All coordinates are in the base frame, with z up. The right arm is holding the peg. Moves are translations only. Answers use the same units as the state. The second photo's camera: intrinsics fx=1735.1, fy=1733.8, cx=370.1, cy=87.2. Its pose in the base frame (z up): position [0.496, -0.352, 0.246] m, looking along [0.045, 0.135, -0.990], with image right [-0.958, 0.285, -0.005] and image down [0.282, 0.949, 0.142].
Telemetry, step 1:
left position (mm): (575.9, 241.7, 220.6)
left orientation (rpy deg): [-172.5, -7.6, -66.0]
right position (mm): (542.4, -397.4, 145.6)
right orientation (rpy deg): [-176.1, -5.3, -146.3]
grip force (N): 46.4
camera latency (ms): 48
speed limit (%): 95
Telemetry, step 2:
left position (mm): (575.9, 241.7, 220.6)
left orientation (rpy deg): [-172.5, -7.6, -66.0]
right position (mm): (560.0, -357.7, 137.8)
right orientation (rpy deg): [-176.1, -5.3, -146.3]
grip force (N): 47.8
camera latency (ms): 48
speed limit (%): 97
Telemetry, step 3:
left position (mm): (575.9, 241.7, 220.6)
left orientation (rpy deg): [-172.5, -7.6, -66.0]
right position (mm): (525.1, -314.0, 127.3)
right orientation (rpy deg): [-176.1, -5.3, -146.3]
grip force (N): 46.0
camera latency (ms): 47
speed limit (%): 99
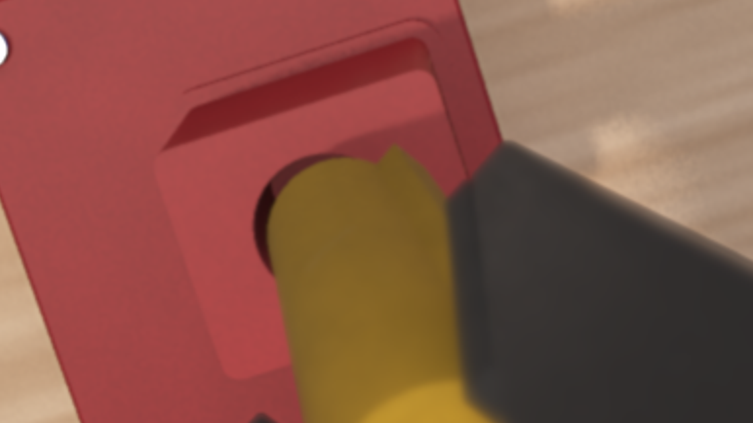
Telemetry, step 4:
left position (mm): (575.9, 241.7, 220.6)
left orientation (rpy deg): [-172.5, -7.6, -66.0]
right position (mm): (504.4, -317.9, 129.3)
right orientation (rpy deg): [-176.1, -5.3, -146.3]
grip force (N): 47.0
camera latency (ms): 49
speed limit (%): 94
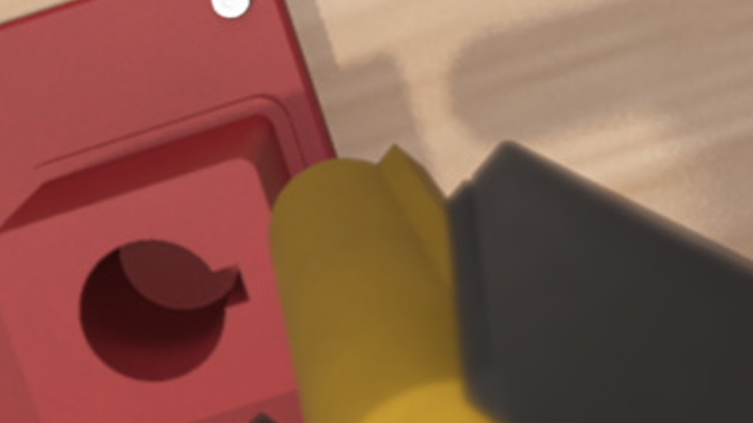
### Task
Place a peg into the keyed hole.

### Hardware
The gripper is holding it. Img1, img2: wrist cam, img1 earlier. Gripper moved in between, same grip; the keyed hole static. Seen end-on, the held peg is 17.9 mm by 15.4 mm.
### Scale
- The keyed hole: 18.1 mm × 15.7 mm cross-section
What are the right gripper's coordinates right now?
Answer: (504.4, -317.9, 129.3)
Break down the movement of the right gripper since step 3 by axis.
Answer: (-20.7, -3.9, 2.0)
